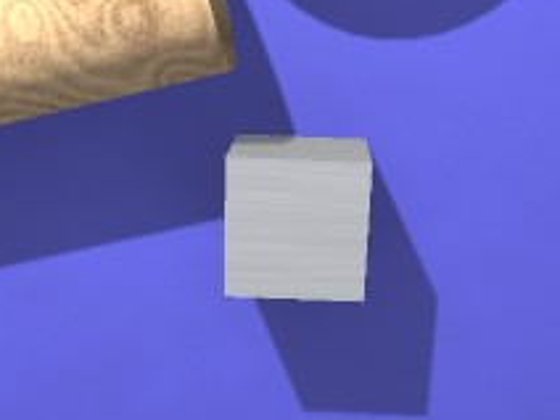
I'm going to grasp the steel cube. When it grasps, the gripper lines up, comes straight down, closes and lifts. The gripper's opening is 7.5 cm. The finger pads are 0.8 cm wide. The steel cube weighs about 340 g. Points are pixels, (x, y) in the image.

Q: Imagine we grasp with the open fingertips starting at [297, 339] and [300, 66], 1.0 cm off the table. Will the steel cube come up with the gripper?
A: Yes
